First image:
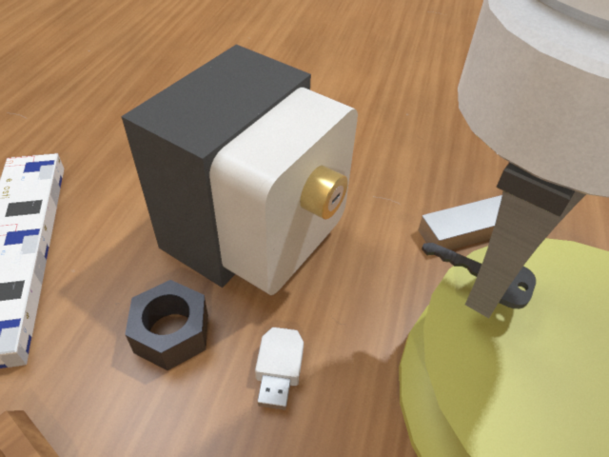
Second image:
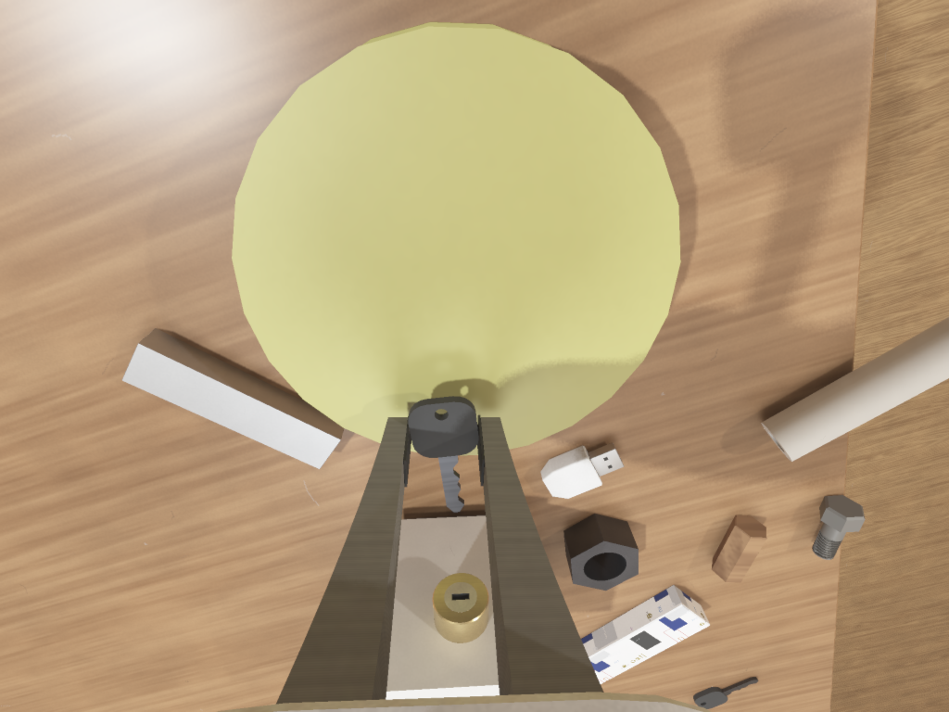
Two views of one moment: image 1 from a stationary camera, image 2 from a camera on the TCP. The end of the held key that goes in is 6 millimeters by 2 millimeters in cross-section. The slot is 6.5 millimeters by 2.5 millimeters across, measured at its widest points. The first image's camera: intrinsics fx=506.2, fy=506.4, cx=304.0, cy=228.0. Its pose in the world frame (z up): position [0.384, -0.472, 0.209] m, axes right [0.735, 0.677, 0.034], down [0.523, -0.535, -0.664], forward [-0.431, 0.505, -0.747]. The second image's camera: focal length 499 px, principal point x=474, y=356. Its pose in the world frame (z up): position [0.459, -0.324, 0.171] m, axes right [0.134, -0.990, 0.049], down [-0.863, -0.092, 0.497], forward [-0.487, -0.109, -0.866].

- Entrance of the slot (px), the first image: x=335, y=198
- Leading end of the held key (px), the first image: x=422, y=246
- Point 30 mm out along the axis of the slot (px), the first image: x=398, y=229
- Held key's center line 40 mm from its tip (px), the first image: x=522, y=288
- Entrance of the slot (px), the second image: x=460, y=596
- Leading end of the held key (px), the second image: x=456, y=509
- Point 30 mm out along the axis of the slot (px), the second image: x=458, y=540
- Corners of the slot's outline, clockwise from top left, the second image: x=451, y=594, x=469, y=593, x=469, y=599, x=451, y=600
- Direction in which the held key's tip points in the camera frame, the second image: [0.09, 0.86, 0.50]
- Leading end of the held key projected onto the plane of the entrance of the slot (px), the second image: x=460, y=589
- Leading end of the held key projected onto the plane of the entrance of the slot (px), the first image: x=335, y=202

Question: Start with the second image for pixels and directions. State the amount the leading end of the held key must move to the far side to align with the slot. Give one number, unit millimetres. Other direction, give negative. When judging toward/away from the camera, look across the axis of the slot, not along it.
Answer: -2.9

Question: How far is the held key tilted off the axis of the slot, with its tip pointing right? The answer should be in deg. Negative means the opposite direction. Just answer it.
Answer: 5
